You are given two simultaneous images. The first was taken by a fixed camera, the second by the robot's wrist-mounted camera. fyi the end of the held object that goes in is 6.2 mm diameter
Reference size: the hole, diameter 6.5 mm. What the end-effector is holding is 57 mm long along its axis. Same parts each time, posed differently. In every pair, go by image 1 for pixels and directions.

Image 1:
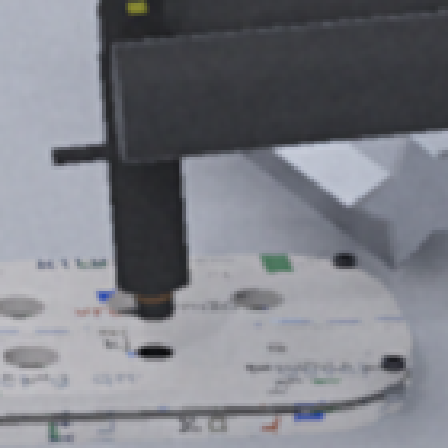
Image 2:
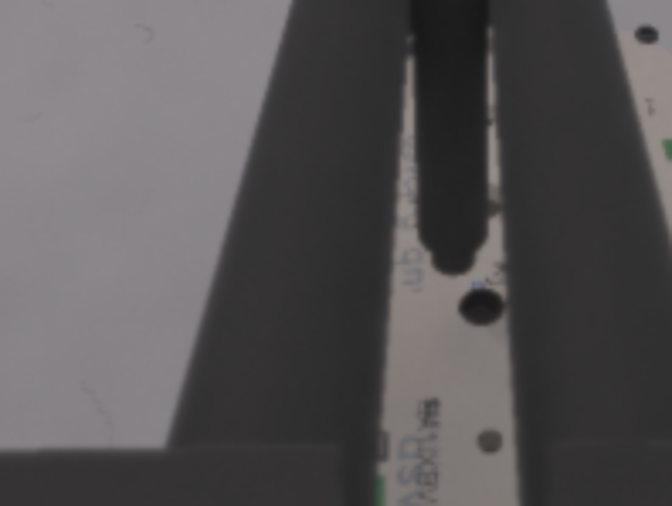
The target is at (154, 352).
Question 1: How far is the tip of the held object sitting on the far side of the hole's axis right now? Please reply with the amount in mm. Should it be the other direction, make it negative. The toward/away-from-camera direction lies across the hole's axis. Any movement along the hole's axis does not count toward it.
-3.5
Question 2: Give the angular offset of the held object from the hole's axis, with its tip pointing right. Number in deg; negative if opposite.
5
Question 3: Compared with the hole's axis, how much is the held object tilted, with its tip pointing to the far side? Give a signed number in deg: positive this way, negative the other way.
-2
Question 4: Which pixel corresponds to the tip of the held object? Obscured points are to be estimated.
(155, 314)

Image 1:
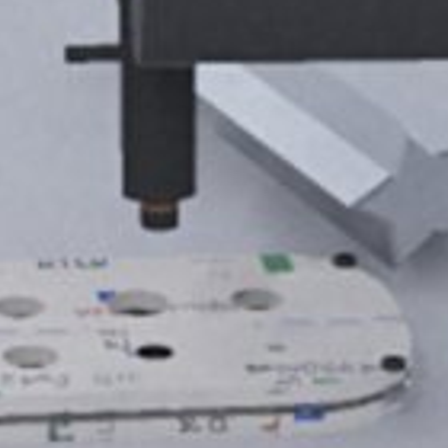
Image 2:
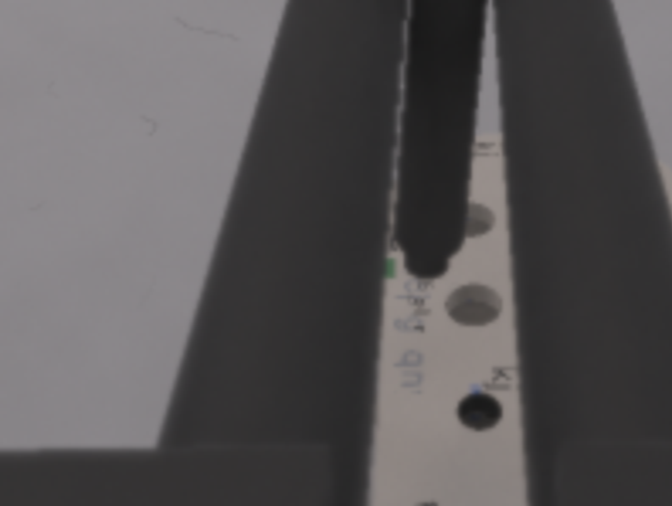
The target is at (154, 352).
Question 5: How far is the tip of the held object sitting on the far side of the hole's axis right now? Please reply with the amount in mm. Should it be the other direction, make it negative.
-7.1
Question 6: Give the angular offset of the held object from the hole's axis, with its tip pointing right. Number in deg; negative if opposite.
2
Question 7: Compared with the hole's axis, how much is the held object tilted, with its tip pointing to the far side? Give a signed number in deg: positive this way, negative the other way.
-5
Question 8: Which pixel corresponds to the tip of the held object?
(159, 226)

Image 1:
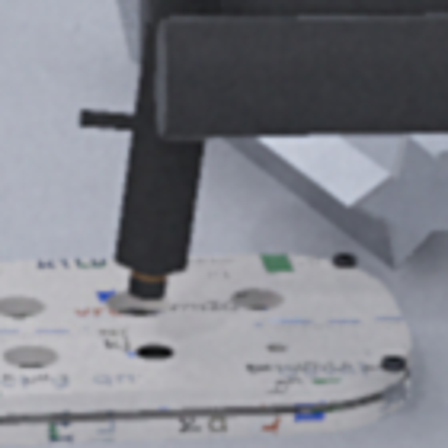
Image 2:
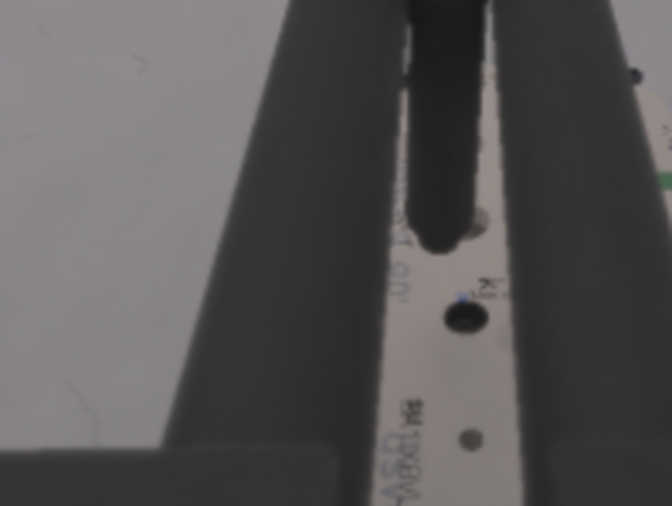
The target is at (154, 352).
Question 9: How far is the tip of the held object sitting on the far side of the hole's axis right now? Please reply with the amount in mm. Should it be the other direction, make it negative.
-3.9
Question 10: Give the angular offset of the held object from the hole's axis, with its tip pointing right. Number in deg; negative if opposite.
-6
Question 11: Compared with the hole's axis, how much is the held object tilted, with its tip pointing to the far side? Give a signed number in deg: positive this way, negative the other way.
-4
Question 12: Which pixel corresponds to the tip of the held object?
(146, 294)

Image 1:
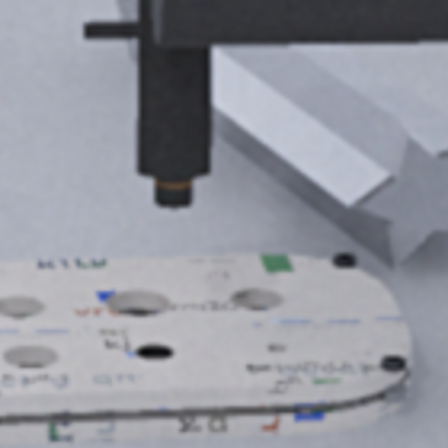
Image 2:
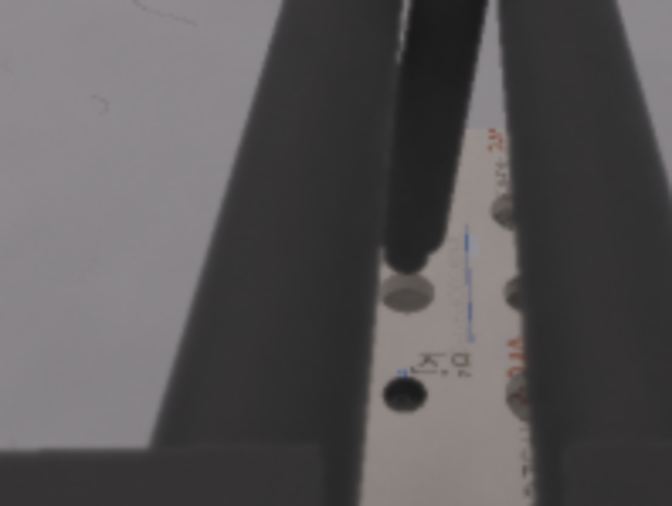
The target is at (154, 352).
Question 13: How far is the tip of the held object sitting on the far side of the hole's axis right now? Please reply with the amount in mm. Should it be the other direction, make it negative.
-0.3
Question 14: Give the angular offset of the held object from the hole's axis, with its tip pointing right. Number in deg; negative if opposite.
1
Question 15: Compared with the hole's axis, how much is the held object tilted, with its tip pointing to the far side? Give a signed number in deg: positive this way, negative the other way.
-6
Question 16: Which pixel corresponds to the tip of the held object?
(173, 203)
